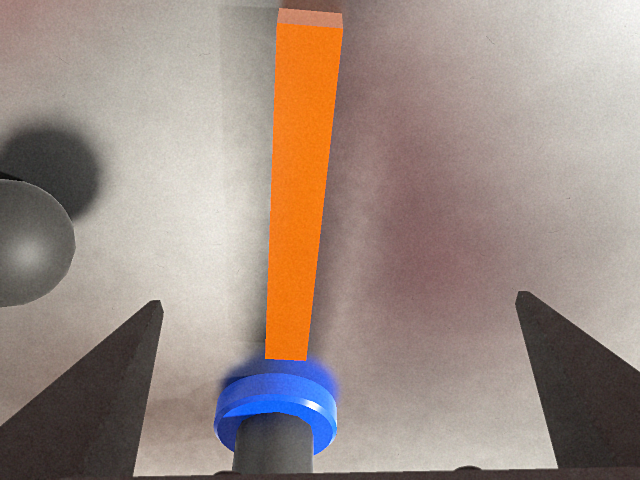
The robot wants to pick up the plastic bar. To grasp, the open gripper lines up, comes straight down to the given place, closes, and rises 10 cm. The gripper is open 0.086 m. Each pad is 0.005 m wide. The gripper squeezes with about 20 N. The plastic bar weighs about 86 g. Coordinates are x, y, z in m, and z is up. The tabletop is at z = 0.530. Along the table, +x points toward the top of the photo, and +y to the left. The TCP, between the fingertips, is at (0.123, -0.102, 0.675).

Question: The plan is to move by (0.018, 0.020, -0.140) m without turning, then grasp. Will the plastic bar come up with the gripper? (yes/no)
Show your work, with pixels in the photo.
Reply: Open fingertips: (177, 27) and (385, 20)
Their height above the table: 0.005 m
Way in: clear.
The fingers overlap it by 0.013 m from their tips.
Width at the pads: 0.026 m
Once gripped, the pads press on it head-on.
Weight: about 86 g
Center of mass: (295, 221), 0.103 m horizontally from the middle of where it's gripped
The pads can hold that.
Answer: yes
